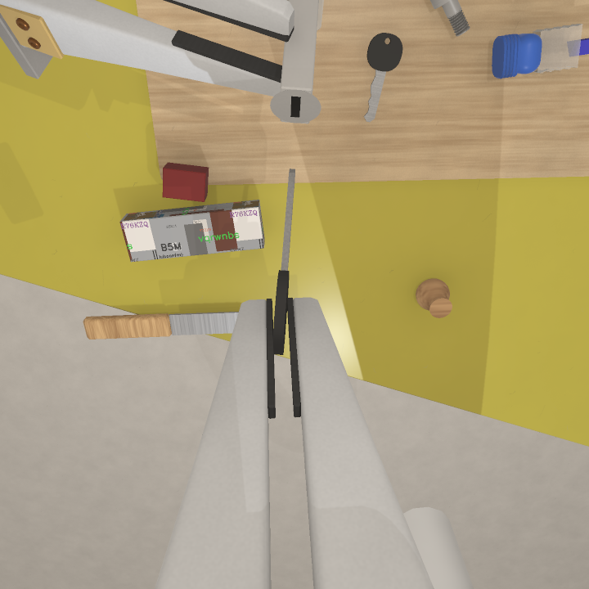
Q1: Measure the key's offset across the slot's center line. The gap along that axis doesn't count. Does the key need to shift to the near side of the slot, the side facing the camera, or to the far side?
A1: near
